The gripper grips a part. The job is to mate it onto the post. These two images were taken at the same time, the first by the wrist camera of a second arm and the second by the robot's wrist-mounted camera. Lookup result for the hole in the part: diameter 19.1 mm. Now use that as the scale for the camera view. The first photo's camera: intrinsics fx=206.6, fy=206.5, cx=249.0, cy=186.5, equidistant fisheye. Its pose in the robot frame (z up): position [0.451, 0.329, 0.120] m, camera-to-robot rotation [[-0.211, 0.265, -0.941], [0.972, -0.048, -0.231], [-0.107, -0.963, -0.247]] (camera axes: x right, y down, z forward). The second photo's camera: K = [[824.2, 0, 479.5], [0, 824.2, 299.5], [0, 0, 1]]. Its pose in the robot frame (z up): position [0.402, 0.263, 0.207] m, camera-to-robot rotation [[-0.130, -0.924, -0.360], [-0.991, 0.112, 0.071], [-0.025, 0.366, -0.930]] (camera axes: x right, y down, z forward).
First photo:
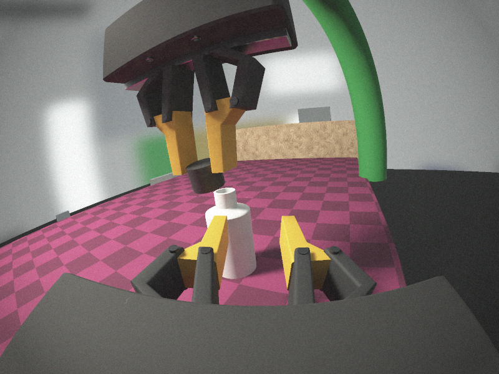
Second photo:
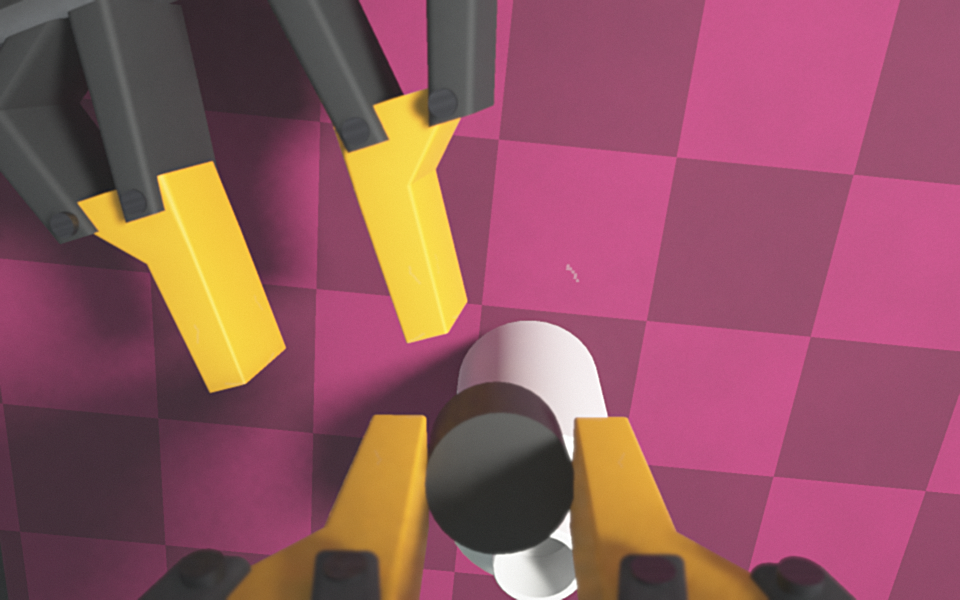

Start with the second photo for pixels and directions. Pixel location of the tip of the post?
(539, 567)
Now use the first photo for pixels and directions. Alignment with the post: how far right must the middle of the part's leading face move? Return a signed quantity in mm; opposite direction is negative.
10.6
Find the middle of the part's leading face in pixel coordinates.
(209, 186)
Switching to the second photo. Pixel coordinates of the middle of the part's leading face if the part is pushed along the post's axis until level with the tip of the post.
(496, 405)
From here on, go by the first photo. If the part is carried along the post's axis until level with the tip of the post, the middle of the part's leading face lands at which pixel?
(212, 205)
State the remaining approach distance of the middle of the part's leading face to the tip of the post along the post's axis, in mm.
13.5 mm
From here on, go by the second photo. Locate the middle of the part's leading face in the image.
(496, 445)
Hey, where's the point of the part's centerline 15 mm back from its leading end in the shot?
(499, 481)
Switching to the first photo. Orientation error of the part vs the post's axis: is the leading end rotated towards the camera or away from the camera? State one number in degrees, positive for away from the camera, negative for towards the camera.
8.3
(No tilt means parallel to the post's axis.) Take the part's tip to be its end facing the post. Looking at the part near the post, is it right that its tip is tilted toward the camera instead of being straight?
No
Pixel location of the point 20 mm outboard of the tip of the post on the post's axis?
(221, 167)
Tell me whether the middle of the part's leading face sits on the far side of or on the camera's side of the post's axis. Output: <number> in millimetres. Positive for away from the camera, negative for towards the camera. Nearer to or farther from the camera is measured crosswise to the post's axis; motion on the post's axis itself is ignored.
-35.1
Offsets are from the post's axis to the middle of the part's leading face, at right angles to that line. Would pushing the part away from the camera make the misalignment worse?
No
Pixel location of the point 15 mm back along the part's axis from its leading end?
(202, 164)
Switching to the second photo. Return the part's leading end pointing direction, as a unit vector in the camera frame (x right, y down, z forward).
[-0.02, -0.18, 0.98]
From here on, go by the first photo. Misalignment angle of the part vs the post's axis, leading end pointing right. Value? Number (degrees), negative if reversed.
7.5
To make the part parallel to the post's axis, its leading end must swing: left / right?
left
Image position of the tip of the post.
(224, 190)
